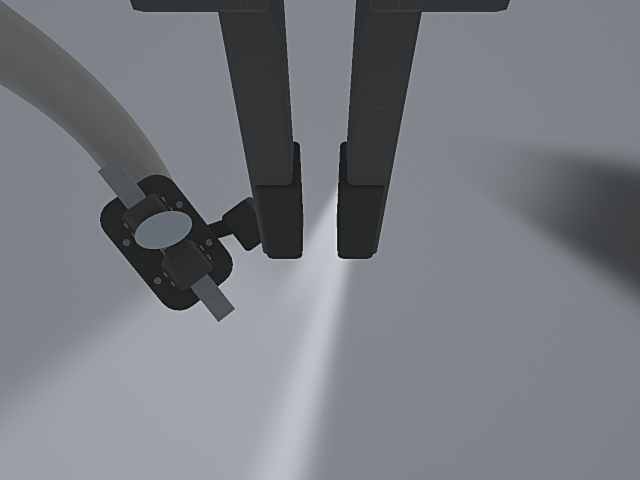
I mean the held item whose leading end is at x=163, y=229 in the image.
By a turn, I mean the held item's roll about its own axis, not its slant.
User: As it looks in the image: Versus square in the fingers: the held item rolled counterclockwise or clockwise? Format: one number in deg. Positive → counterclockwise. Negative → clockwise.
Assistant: -16
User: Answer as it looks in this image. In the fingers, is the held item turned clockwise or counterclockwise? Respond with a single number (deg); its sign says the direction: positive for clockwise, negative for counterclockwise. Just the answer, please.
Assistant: 16
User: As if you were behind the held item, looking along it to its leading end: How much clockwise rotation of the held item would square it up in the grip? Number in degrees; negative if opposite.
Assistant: 16
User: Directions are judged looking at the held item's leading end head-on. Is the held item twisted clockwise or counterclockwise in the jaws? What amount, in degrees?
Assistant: clockwise, 16°
